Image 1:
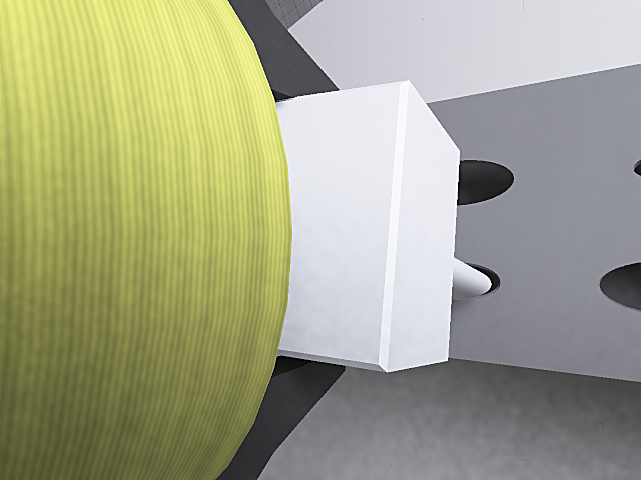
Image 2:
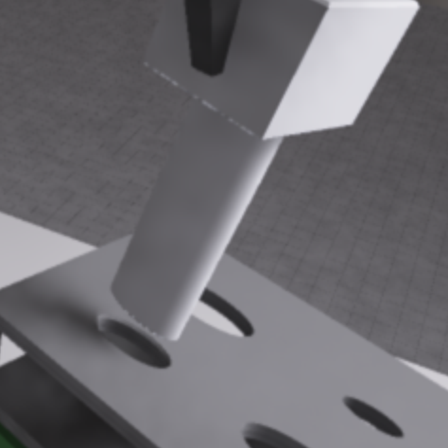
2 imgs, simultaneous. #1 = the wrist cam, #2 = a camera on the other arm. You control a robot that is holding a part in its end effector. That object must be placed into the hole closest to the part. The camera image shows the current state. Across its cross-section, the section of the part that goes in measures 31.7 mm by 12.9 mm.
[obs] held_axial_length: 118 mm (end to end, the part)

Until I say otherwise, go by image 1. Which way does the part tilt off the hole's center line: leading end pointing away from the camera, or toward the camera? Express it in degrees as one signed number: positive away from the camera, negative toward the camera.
7
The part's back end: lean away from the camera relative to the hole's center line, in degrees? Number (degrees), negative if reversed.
-7
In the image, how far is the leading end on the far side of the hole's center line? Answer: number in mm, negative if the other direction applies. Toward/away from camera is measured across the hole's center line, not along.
-1.1
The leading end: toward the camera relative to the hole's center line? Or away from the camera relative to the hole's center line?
Toward
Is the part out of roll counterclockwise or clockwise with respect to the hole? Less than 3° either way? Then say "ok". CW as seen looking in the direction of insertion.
ok
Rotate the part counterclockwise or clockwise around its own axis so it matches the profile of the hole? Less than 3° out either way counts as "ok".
ok
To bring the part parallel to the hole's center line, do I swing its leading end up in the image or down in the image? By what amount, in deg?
Up, 7°
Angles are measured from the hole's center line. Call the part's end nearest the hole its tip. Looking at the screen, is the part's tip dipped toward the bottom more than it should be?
Yes
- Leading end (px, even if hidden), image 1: (448, 282)
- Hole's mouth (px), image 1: (456, 281)
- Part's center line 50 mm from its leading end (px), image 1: (404, 266)
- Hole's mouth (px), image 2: (132, 340)
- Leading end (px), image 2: (142, 313)
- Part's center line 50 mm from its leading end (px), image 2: (201, 190)
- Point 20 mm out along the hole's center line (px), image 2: (144, 295)
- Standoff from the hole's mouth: 12.8 mm
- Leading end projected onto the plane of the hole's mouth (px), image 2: (134, 342)
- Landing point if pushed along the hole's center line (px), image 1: (459, 281)
